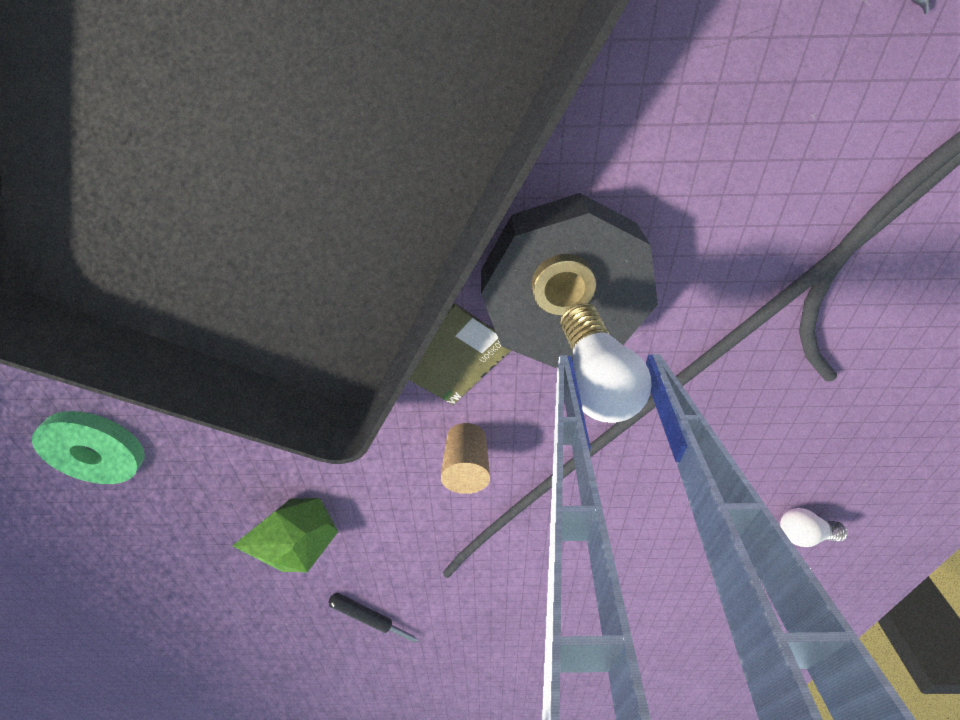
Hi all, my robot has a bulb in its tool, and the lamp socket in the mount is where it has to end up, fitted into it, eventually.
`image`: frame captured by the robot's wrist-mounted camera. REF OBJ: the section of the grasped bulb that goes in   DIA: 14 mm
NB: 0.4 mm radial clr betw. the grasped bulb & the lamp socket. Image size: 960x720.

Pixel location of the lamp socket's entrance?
x=564, y=289
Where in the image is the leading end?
x=577, y=315
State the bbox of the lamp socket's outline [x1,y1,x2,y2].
[544, 271, 584, 306]
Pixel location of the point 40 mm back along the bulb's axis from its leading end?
x=623, y=409
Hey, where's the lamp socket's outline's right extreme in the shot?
x=584, y=283
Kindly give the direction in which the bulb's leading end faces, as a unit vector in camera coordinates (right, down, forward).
[-0.25, -0.80, 0.55]
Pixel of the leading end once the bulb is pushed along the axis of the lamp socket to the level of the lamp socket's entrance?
x=574, y=303
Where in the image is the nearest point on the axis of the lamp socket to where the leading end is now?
x=567, y=301
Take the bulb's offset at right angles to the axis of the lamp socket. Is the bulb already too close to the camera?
No
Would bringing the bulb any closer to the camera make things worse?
No
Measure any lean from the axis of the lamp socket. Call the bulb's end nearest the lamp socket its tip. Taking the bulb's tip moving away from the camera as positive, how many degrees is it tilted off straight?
-20°
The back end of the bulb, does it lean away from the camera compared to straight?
Yes
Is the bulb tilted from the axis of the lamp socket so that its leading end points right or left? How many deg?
Left, 8°
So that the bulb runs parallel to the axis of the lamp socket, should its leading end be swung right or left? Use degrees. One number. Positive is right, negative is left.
8
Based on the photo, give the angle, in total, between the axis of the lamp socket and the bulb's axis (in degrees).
22°
